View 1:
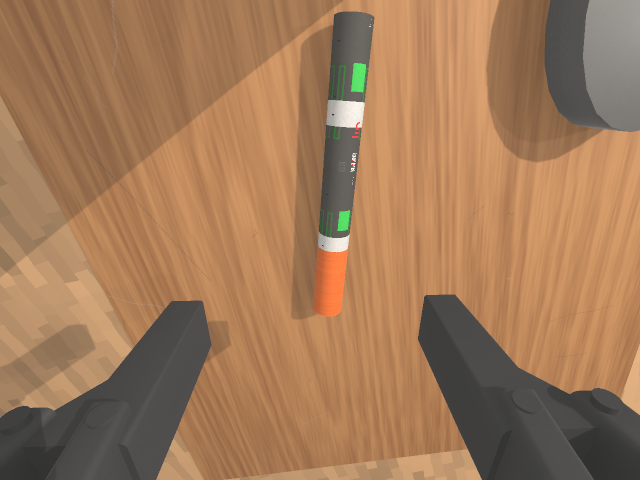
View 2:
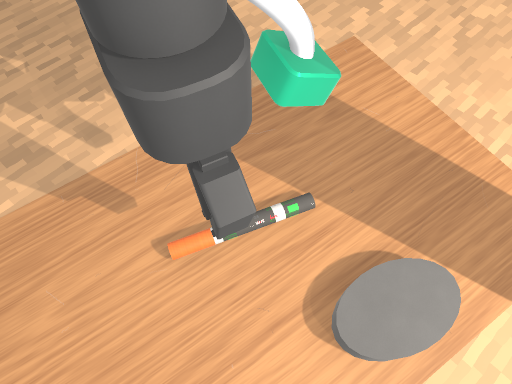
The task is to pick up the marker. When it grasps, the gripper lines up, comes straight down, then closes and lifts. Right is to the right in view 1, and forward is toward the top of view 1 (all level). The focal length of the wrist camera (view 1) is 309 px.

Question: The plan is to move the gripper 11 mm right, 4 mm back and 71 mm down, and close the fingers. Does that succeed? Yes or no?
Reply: Yes

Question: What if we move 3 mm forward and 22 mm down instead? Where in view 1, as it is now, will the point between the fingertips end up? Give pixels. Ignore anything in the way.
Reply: (314, 275)

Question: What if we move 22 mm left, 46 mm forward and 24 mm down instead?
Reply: (242, 157)

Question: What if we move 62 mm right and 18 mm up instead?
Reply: (553, 362)

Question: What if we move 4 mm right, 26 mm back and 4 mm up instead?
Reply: (328, 392)

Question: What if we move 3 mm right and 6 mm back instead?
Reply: (323, 335)

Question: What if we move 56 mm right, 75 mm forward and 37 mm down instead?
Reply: (484, 56)

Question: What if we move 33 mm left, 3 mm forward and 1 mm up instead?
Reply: (203, 317)

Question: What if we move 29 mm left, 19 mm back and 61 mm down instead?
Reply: (257, 275)
